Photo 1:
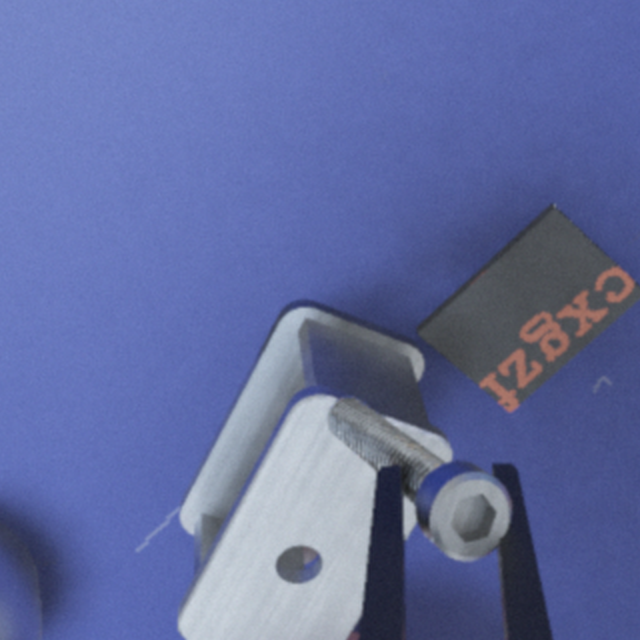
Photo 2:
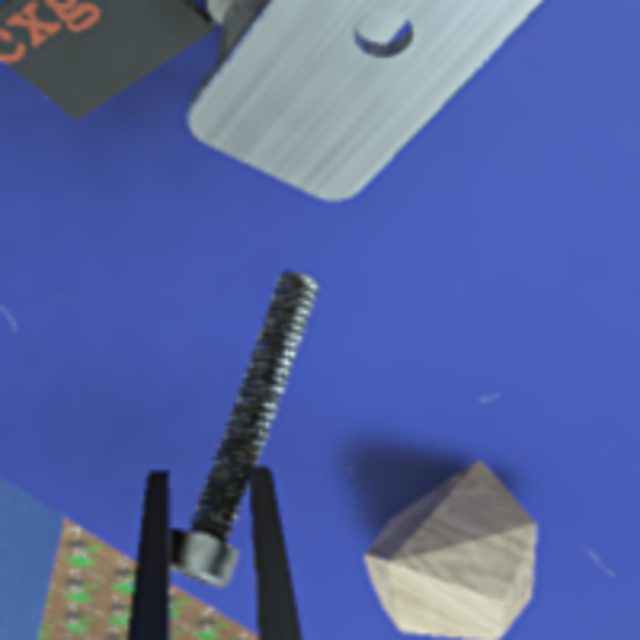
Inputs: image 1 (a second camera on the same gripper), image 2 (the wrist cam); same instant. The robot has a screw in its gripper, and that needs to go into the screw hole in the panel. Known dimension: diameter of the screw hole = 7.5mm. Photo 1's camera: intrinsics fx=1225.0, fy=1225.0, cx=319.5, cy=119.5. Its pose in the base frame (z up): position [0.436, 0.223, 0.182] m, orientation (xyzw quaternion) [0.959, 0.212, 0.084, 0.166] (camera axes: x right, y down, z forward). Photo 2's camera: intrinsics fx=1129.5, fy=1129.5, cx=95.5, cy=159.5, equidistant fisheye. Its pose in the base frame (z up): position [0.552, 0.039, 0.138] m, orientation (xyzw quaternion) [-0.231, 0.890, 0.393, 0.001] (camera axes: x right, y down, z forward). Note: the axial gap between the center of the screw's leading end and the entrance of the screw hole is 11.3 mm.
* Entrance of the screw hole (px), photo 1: [299, 564]
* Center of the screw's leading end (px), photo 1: [346, 417]
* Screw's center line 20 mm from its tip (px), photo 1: [398, 458]
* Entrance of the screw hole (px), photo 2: [383, 34]
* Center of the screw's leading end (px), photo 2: [299, 279]
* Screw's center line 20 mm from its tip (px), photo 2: [251, 416]
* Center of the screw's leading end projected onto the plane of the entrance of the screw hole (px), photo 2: [304, 218]
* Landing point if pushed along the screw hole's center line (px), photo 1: [338, 372]
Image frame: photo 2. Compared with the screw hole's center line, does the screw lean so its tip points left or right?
Right
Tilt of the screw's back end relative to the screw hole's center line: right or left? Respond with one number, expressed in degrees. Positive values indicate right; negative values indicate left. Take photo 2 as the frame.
-14
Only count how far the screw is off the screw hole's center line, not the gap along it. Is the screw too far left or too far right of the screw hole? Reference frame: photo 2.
left
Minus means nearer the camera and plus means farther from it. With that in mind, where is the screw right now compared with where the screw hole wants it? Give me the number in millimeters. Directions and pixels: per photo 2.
+33.5 mm
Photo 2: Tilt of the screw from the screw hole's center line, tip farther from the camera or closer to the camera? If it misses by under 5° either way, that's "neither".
Closer
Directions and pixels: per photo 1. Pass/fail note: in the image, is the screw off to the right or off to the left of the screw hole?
Off to the right
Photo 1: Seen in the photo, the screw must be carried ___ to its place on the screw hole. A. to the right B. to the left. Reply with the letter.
B
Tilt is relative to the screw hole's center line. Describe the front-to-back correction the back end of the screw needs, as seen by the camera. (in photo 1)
Leaning away from the camera
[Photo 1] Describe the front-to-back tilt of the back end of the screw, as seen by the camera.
Leaning toward the camera
